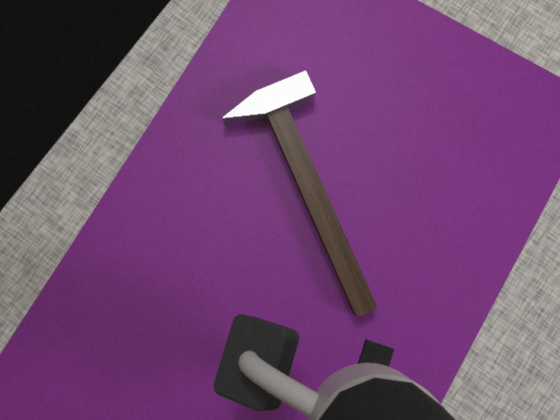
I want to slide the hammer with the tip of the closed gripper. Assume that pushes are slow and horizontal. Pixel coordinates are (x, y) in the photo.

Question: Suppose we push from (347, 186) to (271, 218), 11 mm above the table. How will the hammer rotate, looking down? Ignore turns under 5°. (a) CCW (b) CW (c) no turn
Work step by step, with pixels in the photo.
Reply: In the photo, it goes mostly left.
The center of mass is at (281, 114).
The push's line passes below the center of mass.
Pushing left, below the center of mass, turns it clockwise.
Answer: b
